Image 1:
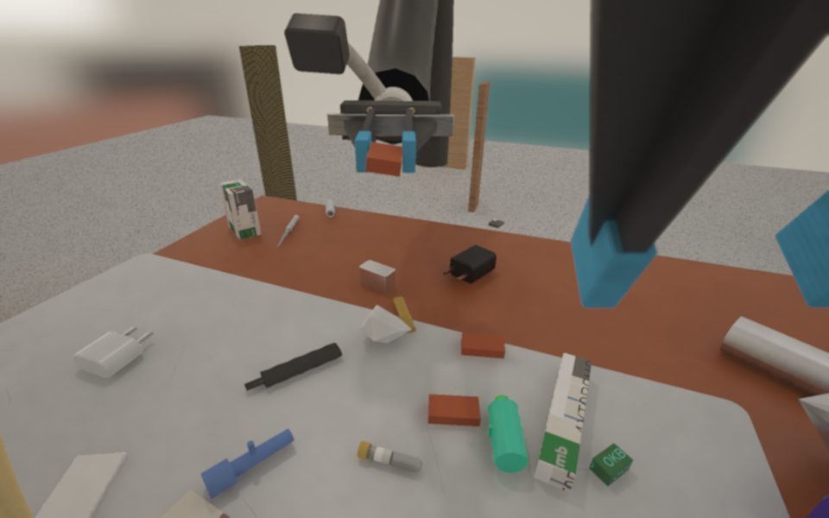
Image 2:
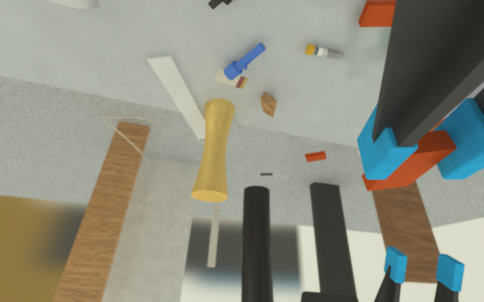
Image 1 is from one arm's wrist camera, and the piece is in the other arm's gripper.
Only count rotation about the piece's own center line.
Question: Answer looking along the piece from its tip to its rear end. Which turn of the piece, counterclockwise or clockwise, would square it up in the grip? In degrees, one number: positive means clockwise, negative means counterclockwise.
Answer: -8

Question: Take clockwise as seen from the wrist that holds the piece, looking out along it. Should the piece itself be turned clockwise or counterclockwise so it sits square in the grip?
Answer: Clockwise
